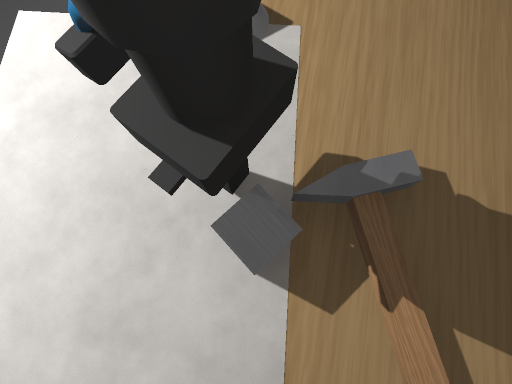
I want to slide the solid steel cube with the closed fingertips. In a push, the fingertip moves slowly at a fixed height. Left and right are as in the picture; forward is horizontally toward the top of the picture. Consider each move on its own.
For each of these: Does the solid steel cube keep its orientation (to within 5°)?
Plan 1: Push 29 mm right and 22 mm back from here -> No
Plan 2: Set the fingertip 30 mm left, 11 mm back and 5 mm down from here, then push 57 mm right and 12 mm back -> No
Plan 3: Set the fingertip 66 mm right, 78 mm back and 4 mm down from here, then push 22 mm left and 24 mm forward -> No
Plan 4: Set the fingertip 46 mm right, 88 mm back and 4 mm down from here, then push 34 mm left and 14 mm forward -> No
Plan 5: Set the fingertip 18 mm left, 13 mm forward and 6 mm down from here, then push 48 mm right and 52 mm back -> No
